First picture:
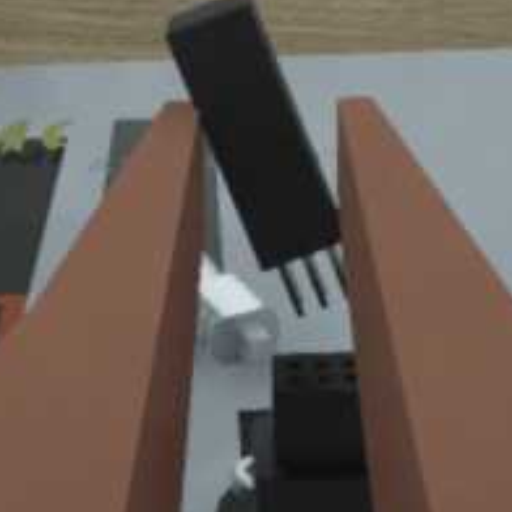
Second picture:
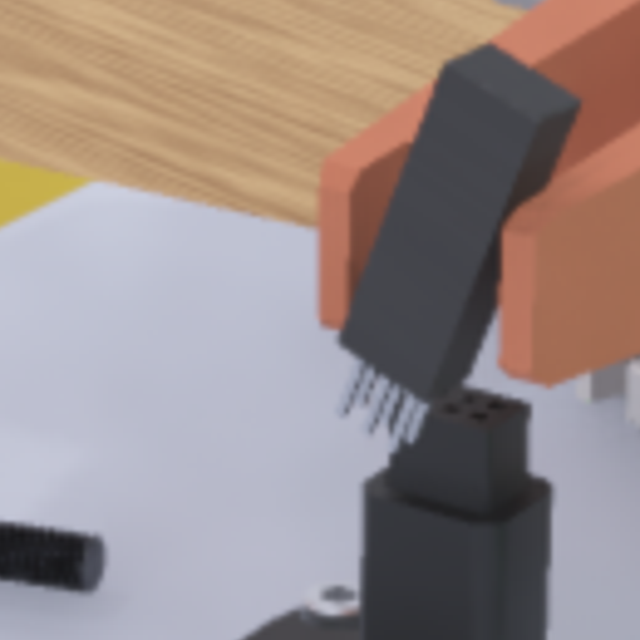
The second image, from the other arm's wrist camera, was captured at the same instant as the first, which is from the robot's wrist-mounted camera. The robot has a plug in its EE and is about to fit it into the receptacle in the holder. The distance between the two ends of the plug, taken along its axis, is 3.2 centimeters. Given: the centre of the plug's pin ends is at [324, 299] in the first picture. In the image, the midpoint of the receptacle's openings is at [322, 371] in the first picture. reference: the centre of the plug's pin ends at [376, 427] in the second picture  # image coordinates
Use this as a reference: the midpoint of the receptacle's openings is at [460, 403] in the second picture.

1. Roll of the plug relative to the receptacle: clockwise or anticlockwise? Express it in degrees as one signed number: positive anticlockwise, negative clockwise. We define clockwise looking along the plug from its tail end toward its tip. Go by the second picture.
-1

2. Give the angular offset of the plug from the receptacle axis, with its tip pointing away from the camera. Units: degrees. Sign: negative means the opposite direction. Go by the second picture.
11

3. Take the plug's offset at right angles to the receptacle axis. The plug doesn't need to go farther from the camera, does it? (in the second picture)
Yes, it does.

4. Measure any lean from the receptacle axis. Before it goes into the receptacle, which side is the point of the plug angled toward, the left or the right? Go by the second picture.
It's angled toward the left.

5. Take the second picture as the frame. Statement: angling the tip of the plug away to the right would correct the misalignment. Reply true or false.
true
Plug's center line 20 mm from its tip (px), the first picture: [251, 120]
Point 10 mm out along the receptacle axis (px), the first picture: [321, 267]
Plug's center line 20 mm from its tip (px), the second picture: [460, 214]
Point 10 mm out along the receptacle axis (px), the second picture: [463, 285]
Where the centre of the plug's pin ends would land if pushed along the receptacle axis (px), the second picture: [375, 446]
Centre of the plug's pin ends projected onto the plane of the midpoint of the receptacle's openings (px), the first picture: [324, 315]

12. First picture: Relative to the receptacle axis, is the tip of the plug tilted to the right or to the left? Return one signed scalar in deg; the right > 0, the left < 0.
20
